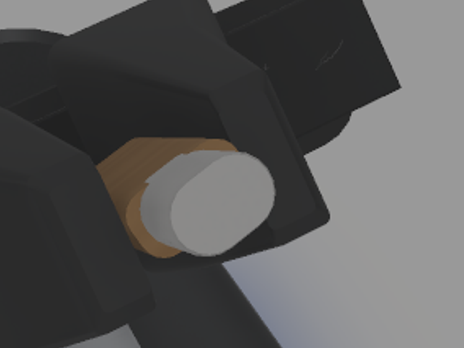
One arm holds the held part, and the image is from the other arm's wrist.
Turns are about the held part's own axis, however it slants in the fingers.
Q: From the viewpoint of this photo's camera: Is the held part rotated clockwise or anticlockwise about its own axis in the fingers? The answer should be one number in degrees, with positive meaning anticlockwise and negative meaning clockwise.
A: 12
